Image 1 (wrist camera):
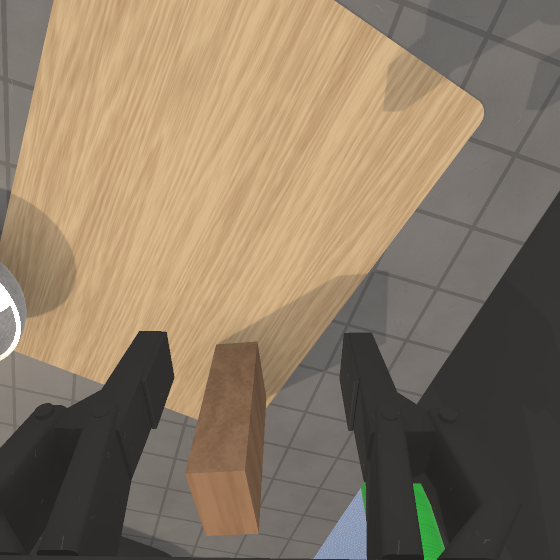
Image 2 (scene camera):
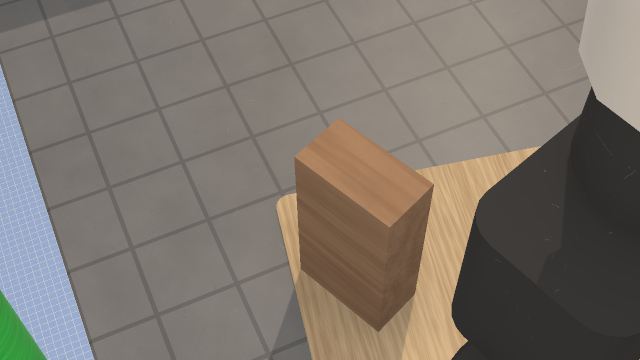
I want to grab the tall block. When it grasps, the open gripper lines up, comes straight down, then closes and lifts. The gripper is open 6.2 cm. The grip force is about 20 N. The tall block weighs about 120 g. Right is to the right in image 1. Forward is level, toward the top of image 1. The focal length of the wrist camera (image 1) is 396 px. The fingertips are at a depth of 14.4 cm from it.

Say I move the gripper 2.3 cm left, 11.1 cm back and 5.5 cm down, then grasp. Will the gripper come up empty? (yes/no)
no

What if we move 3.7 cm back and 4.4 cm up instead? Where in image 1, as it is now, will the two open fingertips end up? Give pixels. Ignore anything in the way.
[151, 538] and [349, 541]

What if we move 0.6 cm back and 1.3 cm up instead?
[163, 394] and [344, 396]

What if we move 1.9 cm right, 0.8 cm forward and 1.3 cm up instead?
[214, 361] and [405, 363]

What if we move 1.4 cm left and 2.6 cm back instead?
[143, 405] and [299, 407]

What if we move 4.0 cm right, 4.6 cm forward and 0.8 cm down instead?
[279, 228] and [471, 229]

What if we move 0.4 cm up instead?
[167, 363] and [342, 364]

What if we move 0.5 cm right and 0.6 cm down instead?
[187, 344] and [351, 345]
